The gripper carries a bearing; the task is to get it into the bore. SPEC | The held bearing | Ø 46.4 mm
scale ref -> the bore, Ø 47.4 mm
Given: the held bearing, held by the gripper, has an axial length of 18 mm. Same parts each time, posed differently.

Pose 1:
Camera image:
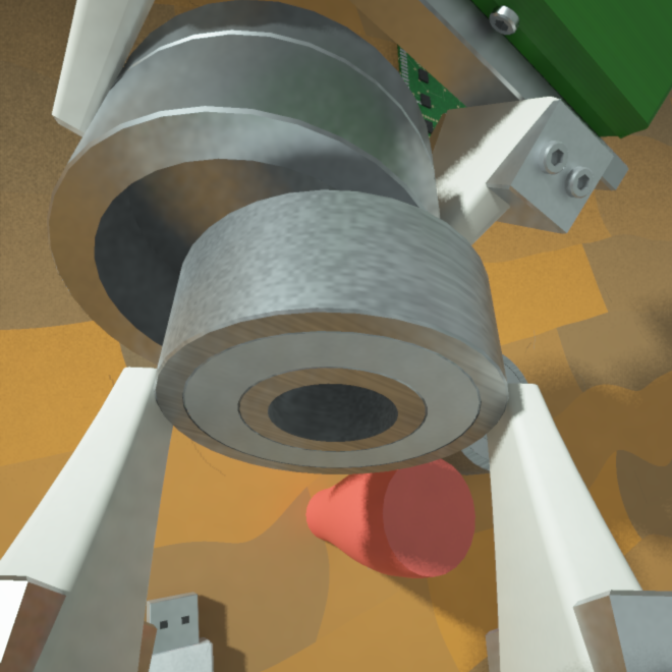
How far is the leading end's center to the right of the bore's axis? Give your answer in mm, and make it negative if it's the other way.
12.6

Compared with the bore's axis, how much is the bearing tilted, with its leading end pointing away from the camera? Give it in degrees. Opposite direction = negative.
-3
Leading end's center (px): (336, 312)
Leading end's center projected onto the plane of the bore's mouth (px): (336, 295)
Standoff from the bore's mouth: 3.6 mm

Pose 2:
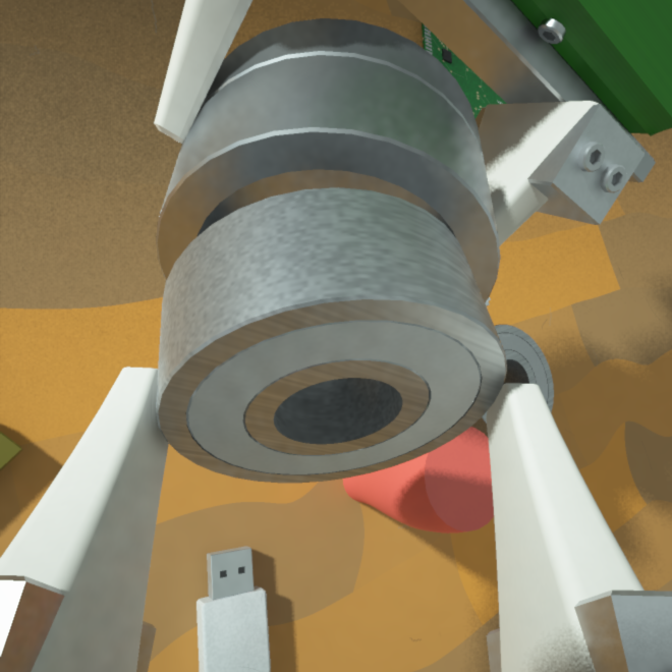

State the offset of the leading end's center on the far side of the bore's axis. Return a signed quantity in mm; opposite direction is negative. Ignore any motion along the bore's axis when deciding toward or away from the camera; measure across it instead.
-6.8

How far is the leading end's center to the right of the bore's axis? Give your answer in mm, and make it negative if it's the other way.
-0.9

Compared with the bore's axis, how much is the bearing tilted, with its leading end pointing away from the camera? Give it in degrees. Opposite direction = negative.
3
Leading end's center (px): (322, 315)
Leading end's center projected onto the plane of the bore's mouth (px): (326, 254)
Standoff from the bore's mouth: 12.9 mm

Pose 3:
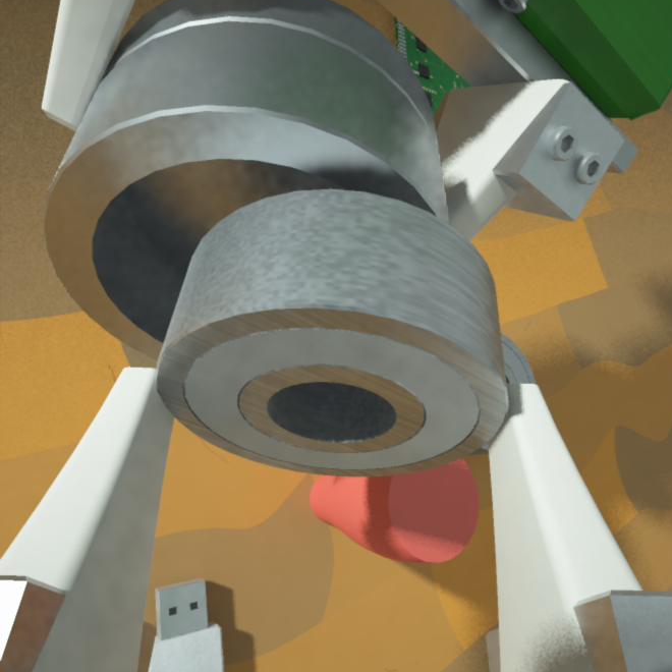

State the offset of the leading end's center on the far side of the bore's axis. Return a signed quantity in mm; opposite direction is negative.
0.2

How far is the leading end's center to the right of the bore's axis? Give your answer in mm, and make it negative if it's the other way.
12.8

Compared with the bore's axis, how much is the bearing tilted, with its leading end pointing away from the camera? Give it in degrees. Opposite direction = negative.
0
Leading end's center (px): (342, 313)
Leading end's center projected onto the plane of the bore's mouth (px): (342, 299)
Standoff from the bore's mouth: 2.8 mm
